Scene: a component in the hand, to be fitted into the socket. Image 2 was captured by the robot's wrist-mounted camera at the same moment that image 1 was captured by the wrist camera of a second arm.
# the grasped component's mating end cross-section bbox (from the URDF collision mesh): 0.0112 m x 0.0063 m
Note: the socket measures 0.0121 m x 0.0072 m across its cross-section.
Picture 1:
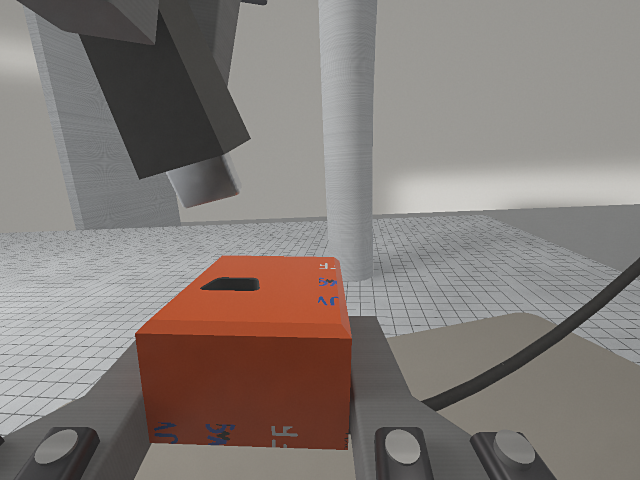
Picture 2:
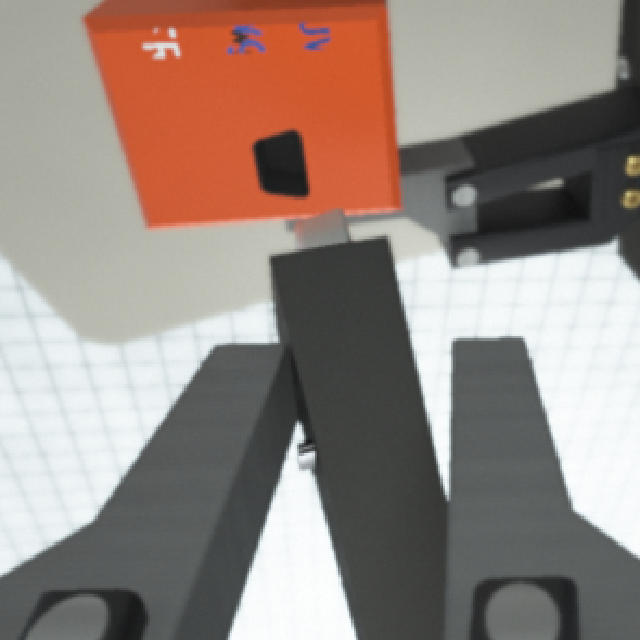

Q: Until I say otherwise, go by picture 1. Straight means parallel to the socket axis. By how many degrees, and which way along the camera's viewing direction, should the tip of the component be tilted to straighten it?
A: 7° toward the camera
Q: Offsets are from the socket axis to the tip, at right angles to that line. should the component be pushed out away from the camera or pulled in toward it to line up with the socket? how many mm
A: pushed out away from the camera, 6.9 mm
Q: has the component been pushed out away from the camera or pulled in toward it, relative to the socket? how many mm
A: pulled in toward the camera, 6.9 mm
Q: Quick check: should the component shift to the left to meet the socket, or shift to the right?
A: It should shift to the right.
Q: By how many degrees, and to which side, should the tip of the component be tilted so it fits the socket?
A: 19° to the left
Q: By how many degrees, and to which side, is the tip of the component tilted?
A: 19° to the right
